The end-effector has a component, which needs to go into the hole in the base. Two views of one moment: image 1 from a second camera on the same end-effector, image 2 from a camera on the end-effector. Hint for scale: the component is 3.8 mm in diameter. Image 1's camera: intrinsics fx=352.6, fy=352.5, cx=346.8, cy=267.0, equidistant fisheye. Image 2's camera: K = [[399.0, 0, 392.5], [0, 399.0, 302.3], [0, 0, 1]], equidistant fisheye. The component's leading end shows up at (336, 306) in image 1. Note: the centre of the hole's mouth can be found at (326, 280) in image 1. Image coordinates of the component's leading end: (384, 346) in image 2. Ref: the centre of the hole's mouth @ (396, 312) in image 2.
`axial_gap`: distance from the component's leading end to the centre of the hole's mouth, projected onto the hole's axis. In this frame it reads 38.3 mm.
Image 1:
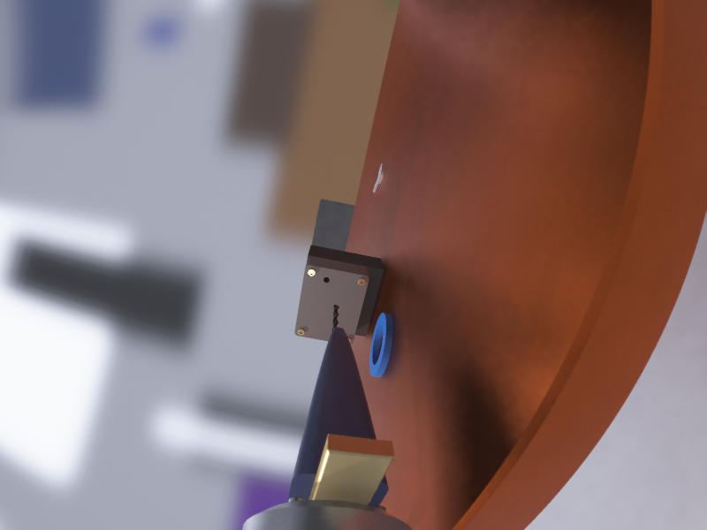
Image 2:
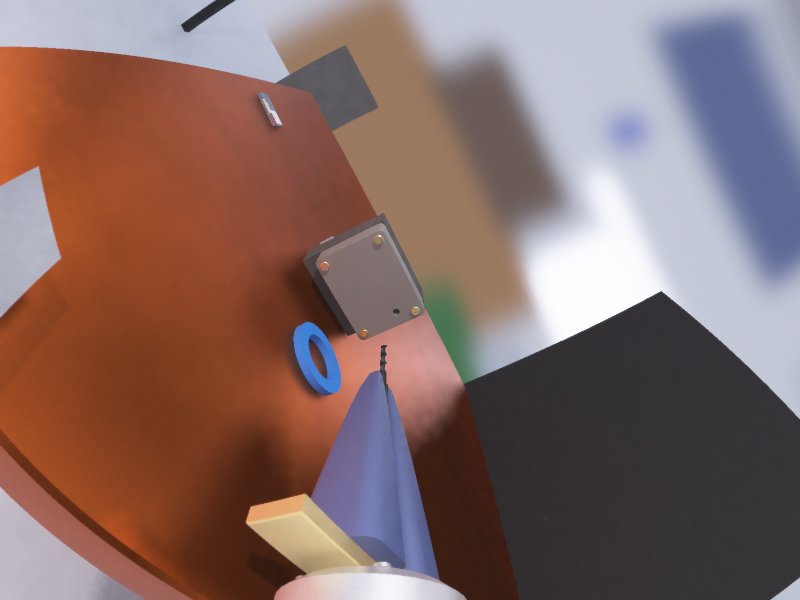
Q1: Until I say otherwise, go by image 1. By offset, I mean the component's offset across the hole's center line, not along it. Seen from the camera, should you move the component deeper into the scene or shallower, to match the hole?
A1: Shallower
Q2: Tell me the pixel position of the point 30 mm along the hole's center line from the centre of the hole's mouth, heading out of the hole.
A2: (324, 297)
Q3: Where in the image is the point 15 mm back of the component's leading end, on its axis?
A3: (335, 318)
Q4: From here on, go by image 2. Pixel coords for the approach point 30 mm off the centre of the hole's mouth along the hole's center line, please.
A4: (397, 333)
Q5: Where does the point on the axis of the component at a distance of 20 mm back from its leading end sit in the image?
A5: (383, 364)
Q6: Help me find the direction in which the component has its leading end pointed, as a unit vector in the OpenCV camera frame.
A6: [0.00, -0.40, 0.92]
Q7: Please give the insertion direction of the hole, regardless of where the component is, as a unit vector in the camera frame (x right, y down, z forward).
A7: [-0.01, -0.42, 0.91]
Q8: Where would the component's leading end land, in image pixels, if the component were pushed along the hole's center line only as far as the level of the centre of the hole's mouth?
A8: (384, 317)
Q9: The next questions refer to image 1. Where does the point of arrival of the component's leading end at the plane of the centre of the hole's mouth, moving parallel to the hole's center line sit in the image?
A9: (337, 282)
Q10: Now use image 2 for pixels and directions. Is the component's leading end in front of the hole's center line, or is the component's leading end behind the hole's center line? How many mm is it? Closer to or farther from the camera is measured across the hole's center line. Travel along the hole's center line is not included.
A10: 3.6 mm behind
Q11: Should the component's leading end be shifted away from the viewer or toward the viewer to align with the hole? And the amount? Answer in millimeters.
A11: 3.6 mm toward
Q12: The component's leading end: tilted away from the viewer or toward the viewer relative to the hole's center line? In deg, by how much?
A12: 1 degree away
